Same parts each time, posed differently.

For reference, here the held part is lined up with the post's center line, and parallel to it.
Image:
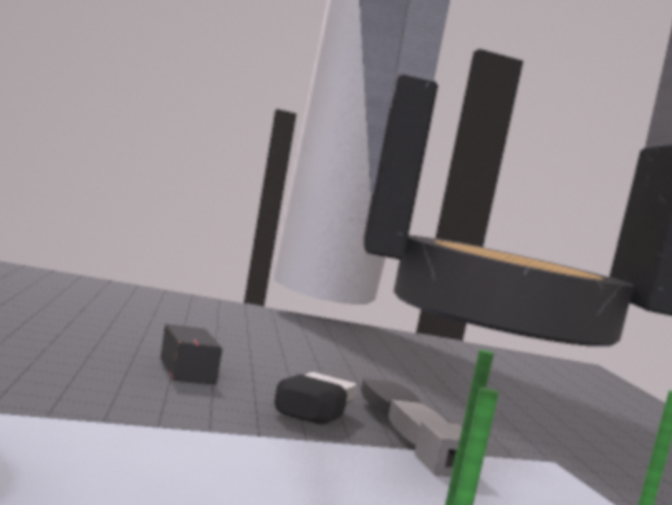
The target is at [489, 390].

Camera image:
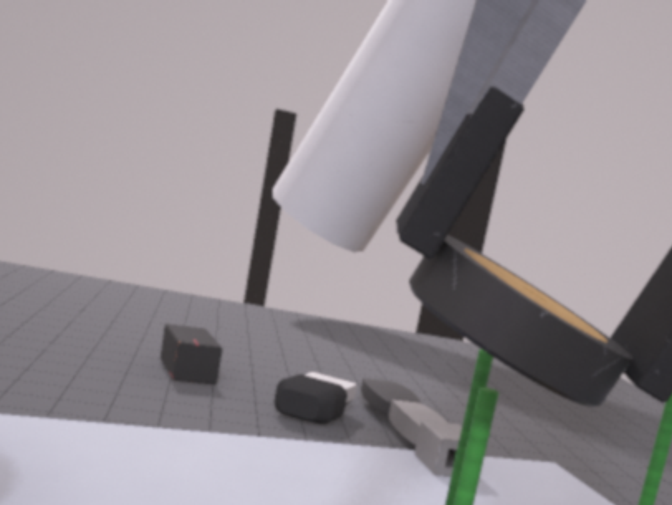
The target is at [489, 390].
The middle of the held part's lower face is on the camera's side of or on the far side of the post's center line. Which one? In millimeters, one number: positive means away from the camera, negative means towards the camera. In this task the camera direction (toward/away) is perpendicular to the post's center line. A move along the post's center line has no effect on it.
+0.9
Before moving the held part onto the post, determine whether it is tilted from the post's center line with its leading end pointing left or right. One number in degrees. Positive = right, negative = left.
-20
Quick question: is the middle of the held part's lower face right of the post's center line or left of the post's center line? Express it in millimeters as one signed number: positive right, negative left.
+0.6
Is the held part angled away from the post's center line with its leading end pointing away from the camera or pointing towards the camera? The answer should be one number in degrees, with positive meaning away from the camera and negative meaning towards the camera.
0
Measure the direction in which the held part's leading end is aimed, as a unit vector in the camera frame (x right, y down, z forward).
[-0.53, 0.82, 0.20]
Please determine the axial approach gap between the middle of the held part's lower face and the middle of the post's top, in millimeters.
7.4 mm

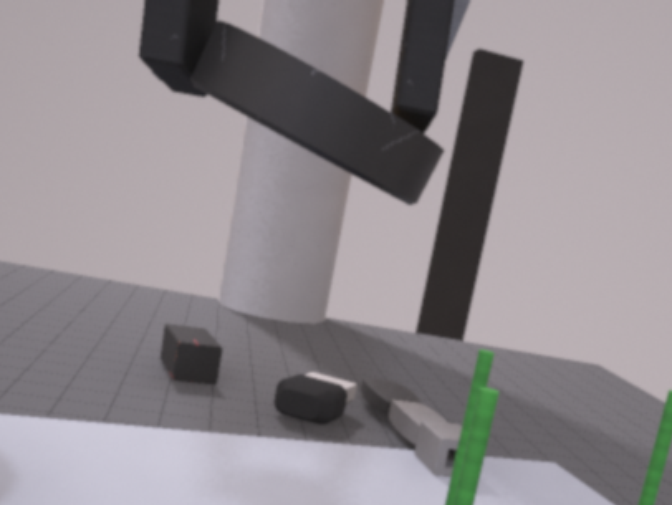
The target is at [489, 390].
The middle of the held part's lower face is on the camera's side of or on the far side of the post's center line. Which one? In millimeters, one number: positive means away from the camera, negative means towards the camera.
-2.1
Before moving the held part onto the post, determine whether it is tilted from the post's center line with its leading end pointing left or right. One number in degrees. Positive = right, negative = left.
-17
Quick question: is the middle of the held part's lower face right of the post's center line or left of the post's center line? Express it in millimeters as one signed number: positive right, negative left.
-34.4
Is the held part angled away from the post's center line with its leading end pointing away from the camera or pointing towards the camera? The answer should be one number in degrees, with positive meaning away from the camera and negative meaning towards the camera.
0
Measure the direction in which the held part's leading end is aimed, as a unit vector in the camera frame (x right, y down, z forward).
[-0.48, 0.86, 0.17]
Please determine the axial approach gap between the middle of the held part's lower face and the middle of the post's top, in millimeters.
30.3 mm

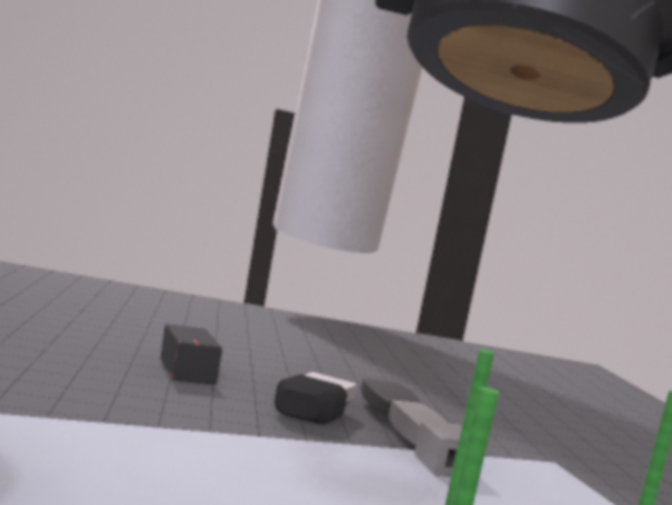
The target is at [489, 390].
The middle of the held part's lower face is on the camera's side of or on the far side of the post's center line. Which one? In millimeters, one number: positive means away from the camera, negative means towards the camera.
-2.0
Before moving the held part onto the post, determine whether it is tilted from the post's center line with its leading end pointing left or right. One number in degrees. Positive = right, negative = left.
-1
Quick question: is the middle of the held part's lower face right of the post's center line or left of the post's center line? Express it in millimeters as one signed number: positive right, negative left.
-5.1
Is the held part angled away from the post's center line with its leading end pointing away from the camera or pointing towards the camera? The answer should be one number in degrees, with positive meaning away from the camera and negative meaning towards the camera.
-15
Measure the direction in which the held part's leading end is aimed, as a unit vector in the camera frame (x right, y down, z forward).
[-0.24, 0.97, -0.05]
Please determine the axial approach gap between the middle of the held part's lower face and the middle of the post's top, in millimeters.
47.5 mm

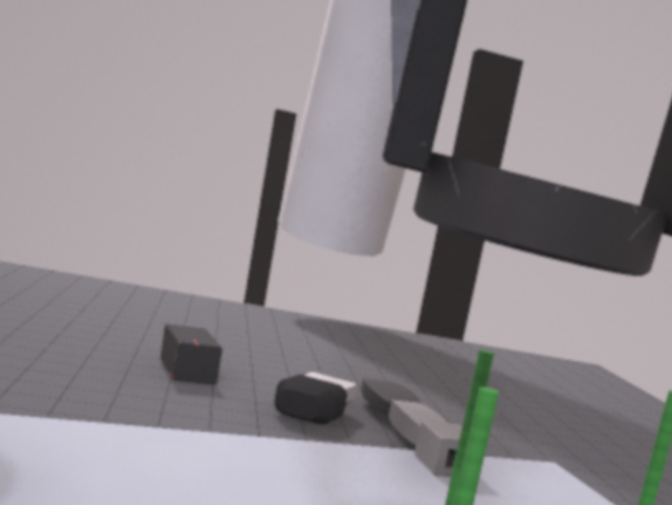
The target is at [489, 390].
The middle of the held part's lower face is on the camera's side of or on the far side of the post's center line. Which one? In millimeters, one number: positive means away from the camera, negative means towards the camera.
-5.0
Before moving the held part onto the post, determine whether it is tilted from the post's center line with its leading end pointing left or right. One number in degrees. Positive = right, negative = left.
-2
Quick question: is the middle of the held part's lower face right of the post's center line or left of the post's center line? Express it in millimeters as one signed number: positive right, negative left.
+1.1
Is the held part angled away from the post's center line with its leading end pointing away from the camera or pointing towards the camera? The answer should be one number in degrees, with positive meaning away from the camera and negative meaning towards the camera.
+2
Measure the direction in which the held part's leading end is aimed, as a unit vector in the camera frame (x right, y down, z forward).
[-0.25, 0.94, 0.24]
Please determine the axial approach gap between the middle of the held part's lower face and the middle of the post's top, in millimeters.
23.6 mm

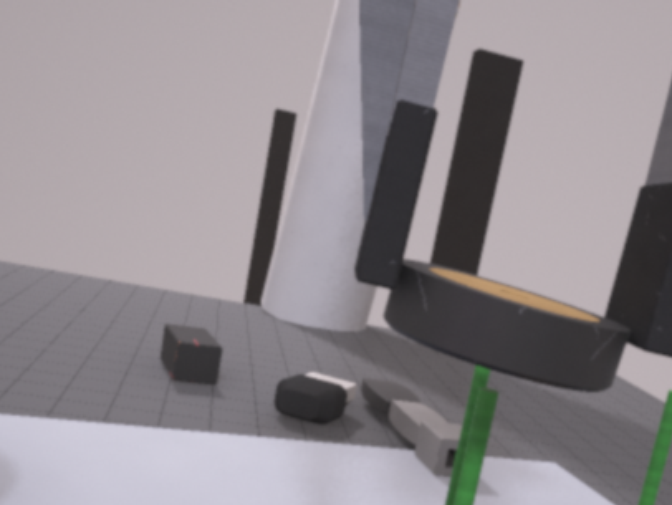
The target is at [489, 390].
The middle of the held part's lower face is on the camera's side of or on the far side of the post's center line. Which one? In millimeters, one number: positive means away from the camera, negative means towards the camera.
-5.1
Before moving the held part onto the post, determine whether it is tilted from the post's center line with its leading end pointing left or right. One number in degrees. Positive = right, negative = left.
-5
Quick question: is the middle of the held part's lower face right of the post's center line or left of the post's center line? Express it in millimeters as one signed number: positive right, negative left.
-0.2
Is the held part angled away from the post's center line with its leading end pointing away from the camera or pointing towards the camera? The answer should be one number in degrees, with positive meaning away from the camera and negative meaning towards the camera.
-1
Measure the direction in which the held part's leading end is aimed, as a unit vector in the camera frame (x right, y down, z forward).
[-0.29, 0.94, 0.19]
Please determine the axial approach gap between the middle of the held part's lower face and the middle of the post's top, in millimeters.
6.7 mm

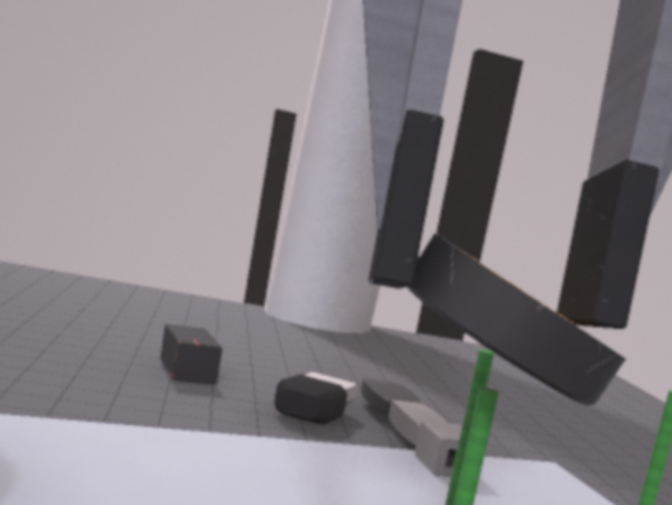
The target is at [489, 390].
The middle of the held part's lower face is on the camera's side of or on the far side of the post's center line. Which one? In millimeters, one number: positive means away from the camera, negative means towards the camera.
+1.8
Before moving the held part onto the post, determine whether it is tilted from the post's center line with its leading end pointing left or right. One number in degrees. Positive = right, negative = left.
-21
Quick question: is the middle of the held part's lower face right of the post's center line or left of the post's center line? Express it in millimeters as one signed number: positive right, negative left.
-0.2
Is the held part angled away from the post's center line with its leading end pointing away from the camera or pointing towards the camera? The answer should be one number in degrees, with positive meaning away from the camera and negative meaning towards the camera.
-4
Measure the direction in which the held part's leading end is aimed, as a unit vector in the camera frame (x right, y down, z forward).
[-0.54, 0.83, 0.14]
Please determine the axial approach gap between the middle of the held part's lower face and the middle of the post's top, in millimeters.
7.0 mm

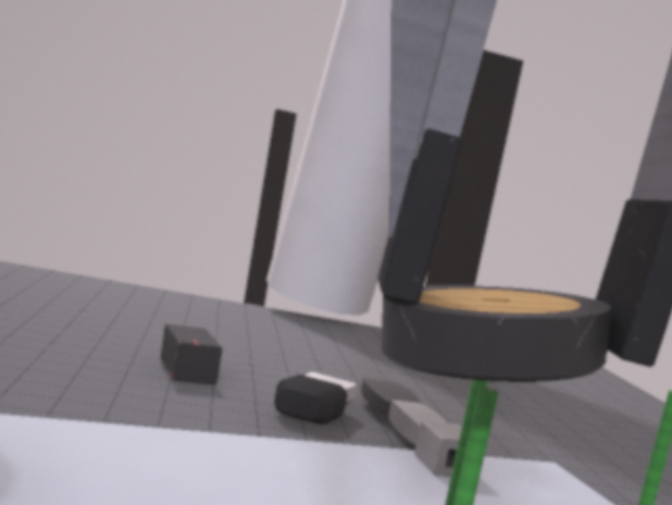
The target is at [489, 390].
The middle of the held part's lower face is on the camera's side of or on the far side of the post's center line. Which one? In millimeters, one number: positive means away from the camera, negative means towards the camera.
+2.9
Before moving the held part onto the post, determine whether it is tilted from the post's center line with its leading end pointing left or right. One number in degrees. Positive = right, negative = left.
+9
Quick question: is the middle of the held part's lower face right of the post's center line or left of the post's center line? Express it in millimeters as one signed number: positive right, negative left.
-0.6
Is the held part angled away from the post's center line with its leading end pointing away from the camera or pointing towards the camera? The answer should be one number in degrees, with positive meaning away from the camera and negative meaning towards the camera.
+2
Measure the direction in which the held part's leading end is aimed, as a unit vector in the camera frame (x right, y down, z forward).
[-0.05, 0.97, 0.24]
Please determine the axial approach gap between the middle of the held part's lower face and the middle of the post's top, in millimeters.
4.7 mm
